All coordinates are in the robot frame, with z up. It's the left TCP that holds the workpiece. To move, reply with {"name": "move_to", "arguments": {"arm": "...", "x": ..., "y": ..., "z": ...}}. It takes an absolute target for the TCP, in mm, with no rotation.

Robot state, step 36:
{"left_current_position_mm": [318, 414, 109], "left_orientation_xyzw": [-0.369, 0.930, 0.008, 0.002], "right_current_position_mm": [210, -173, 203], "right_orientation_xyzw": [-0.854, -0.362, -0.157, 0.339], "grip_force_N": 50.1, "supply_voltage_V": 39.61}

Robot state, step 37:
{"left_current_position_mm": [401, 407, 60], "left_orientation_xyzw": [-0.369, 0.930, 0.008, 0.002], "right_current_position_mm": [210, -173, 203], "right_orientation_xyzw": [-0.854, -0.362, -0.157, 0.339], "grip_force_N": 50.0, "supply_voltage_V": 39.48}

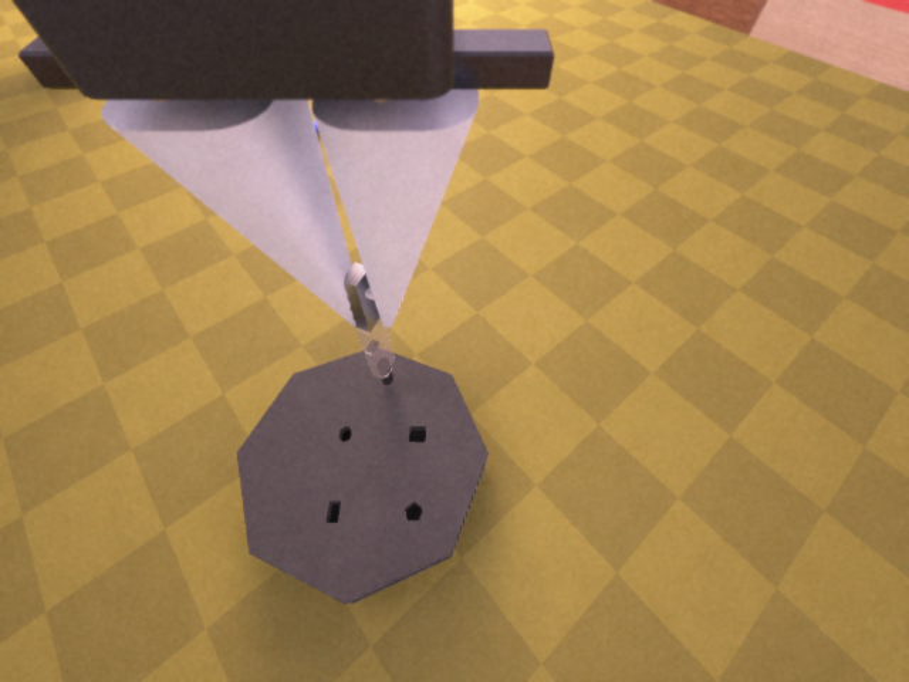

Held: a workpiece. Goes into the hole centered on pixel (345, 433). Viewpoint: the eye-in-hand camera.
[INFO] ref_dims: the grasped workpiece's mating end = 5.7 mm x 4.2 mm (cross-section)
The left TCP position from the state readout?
[401, 407, 60]

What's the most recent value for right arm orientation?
[-0.854, -0.362, -0.157, 0.339]
